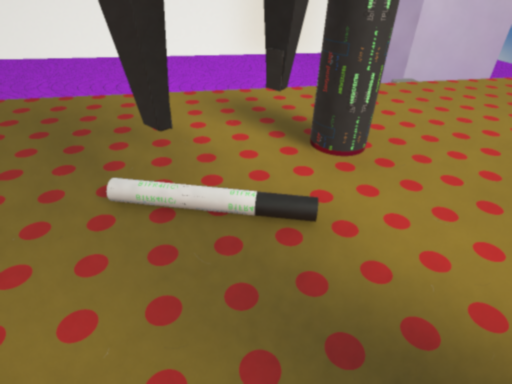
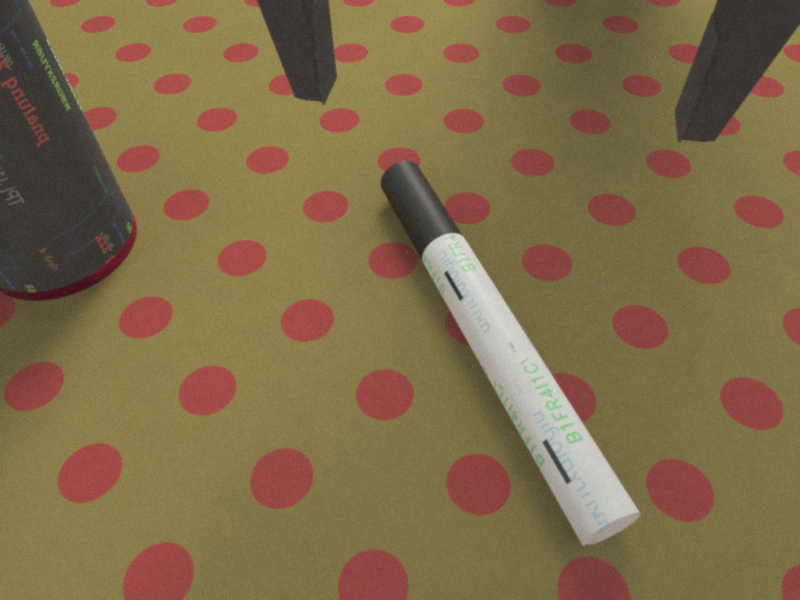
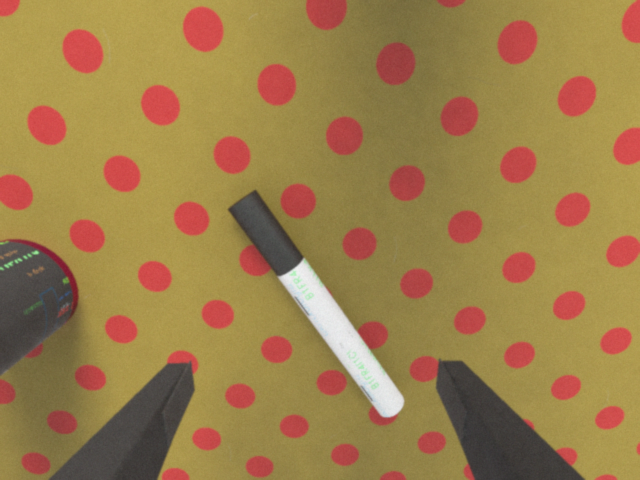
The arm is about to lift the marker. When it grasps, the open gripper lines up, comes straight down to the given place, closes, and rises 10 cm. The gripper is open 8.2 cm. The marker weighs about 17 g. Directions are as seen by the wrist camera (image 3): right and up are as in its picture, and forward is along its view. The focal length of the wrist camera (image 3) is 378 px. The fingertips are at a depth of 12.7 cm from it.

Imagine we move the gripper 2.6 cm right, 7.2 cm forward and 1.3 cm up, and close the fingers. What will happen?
It's held firmly, and lifts cleanly.

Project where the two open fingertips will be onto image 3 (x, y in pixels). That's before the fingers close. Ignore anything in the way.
[288, 301] and [444, 300]

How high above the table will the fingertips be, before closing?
0.3 cm

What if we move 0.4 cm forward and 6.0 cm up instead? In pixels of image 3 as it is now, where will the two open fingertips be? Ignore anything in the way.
[197, 197] and [433, 197]

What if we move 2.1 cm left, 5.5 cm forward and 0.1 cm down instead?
[187, 337] and [357, 336]

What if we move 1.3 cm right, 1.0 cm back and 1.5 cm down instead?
[226, 434] and [490, 431]

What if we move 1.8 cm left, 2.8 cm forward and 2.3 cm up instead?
[173, 294] and [373, 293]
